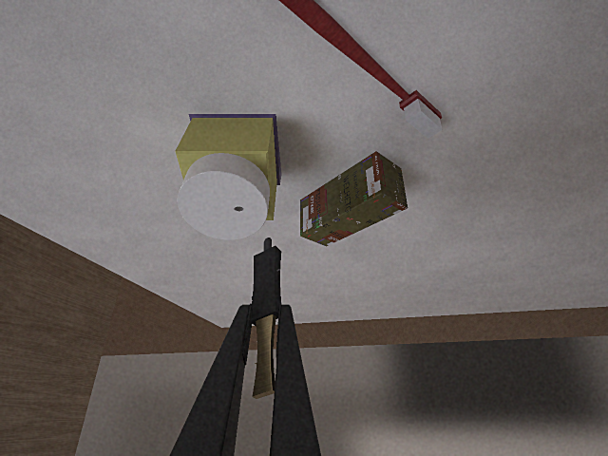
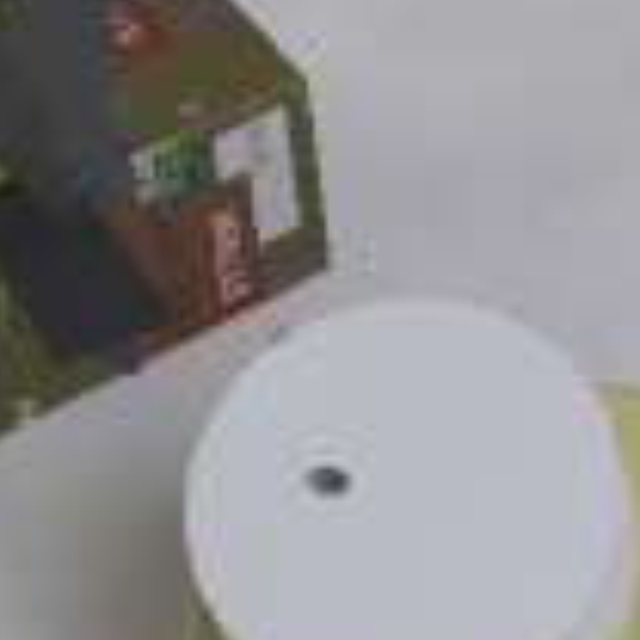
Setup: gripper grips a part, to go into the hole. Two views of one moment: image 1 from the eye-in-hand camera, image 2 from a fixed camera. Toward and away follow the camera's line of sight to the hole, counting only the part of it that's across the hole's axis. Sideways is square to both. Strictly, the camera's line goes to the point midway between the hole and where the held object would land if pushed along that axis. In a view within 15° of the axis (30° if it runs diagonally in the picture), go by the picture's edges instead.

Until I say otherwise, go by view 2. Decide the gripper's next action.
Tilt the part's rear end 3 deg right and 2 deg closer to the camera, pivoting on its leading end. Twist it 31 deg clockwise, as seen from its rear end. Shift the part 12.5 mm right and 10.2 mm closer to the camera. Then slide it straight in.
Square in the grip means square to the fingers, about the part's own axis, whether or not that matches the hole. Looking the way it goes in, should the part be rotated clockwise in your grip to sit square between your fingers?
Yes
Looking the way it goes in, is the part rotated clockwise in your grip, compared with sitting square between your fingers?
No
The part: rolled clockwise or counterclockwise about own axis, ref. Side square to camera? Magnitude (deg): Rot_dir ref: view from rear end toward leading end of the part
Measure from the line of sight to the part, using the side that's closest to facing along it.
Unclear from this view: somewhere between 28 deg clockwise and 12 deg counterclockwise. I'd look again from closer, or from another side.
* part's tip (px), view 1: (267, 239)
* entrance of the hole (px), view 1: (238, 209)
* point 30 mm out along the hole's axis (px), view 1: (229, 253)
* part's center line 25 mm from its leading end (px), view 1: (266, 282)
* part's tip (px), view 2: (131, 366)
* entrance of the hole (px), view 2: (325, 480)
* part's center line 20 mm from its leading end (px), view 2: (74, 276)
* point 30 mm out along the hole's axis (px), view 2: (270, 357)
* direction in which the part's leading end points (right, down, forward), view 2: [0.20, 0.37, 0.91]
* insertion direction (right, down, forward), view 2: [0.14, 0.36, 0.92]
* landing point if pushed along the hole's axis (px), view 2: (176, 452)
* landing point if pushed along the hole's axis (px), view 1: (270, 209)
